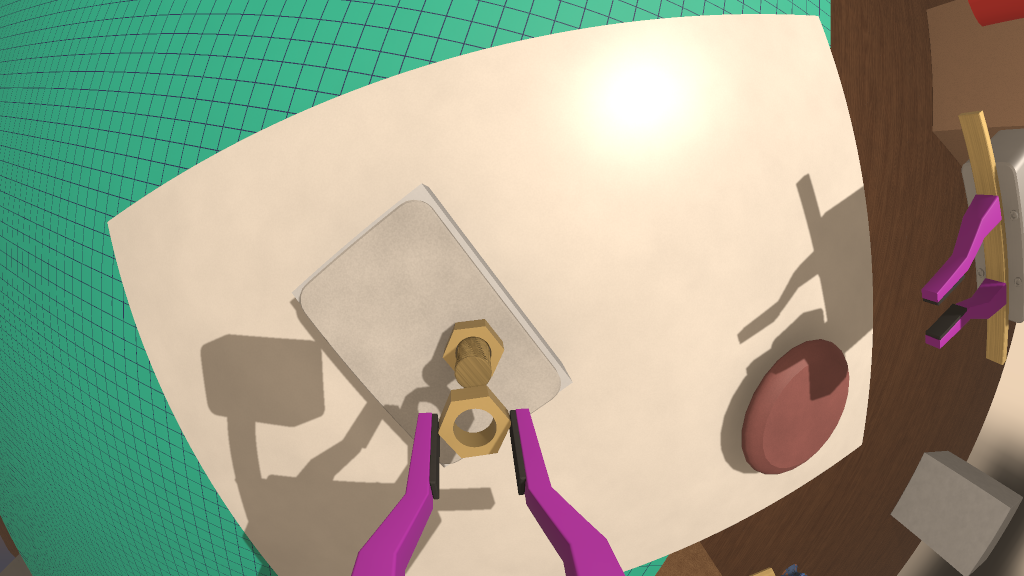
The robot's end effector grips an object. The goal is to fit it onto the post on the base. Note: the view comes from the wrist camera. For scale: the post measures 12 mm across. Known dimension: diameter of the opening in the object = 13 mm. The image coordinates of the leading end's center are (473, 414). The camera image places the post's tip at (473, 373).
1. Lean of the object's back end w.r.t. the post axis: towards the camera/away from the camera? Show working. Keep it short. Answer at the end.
If it were straight, the object would be seen about 28° from end-on
It's seen about 24° from end-on
Its back end leans 28 - 24 = 4° towards the camera, so its leading end points away from the camera
=> towards
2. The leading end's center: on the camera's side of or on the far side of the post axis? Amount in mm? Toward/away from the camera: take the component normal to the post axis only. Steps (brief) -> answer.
Leading end at (473, 414), post at (473, 373)
Gap along the axis ≈ 2.4 mm
Pushed straight on, it lands at (473, 411)
Its miss has a component of 37.4 px away from the camera
Scale that way ≈ 2.8 px/mm
Offset = 37.4 / 2.8 = 13.4 mm
=> 13.4 mm to the far side
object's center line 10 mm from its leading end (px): (474, 428)
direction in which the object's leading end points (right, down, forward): [-0.13, -0.09, 0.99]
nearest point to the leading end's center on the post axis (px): (472, 376)
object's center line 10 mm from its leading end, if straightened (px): (473, 430)
